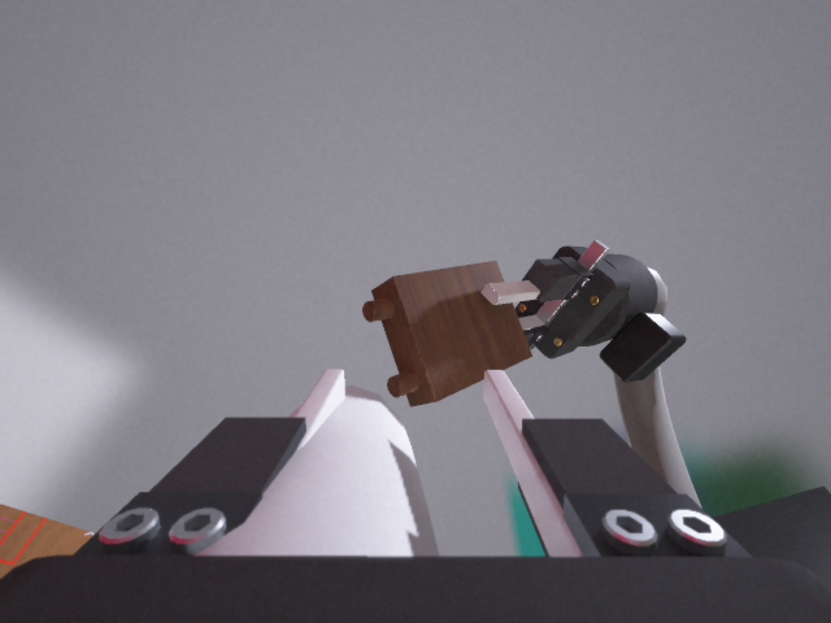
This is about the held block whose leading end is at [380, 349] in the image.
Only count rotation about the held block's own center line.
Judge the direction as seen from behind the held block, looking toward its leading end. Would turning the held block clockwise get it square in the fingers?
yes
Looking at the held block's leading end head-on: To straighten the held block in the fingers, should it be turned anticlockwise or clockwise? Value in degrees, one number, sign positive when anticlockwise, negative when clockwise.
30
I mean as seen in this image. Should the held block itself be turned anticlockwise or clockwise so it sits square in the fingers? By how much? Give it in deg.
30° anticlockwise
